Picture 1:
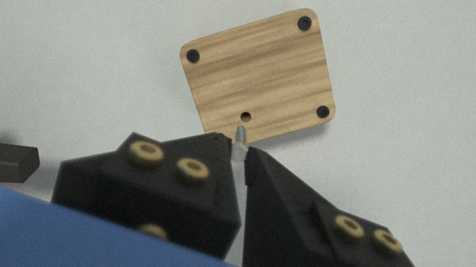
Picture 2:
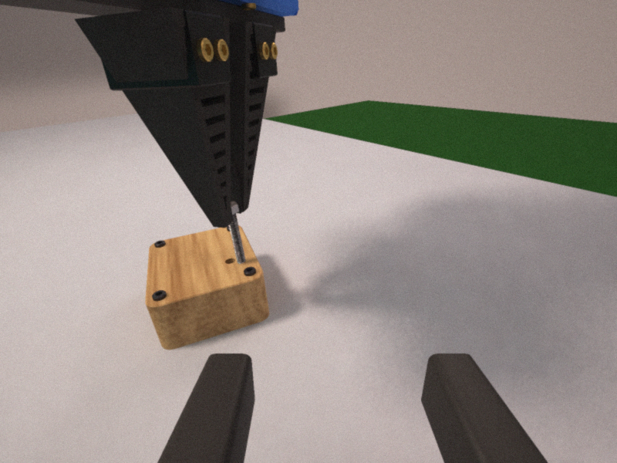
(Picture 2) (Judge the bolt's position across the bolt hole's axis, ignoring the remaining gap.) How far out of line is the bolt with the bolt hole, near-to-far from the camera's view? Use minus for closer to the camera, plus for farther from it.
-3.0 mm

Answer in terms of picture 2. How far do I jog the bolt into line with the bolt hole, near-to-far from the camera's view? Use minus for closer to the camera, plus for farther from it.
+3.0 mm

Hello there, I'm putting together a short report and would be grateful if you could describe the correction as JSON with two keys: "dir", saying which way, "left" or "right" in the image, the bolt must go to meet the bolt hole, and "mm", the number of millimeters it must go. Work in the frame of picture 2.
{"dir": "left", "mm": 4.9}
